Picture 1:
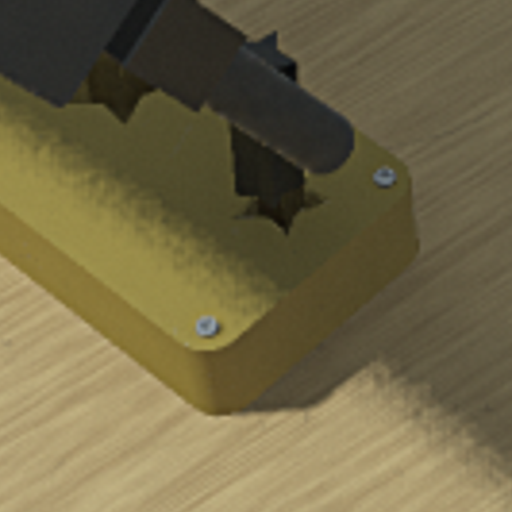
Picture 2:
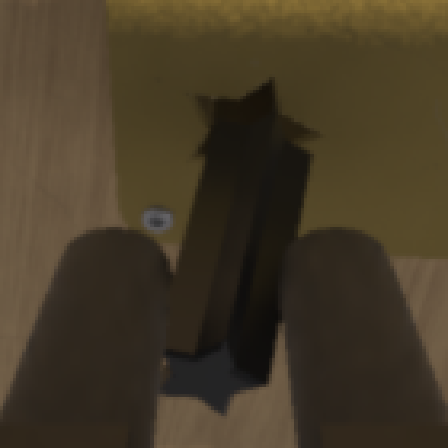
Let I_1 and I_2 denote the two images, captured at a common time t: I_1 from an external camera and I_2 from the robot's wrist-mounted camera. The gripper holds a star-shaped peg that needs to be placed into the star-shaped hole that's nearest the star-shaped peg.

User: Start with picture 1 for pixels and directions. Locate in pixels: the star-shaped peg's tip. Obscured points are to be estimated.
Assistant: (269, 183)
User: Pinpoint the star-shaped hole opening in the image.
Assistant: (280, 197)
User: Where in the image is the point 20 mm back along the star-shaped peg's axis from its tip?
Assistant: (264, 121)
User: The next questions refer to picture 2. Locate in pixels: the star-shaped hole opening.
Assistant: (248, 131)
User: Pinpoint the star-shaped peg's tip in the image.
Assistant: (259, 145)
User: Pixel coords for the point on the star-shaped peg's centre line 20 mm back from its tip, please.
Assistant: (234, 253)
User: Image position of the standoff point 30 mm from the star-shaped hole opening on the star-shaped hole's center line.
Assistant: (232, 298)
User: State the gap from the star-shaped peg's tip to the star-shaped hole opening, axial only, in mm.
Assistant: 3.5
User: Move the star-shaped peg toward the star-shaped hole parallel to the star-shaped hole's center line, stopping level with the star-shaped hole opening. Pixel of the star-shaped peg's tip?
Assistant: (261, 127)
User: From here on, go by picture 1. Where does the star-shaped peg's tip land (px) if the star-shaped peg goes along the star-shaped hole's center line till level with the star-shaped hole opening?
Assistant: (271, 195)
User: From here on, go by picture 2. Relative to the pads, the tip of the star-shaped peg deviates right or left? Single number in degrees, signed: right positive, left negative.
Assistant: +10
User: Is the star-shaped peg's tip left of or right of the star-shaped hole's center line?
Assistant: right
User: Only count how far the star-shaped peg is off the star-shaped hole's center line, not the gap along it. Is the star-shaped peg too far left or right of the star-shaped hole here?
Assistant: right
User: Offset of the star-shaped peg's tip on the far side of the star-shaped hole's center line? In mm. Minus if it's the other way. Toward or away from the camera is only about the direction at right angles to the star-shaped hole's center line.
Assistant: -0.8
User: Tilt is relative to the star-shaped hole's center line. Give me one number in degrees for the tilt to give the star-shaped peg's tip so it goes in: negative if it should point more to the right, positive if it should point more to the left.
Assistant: +6°
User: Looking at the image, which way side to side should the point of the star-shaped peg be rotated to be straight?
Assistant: Left
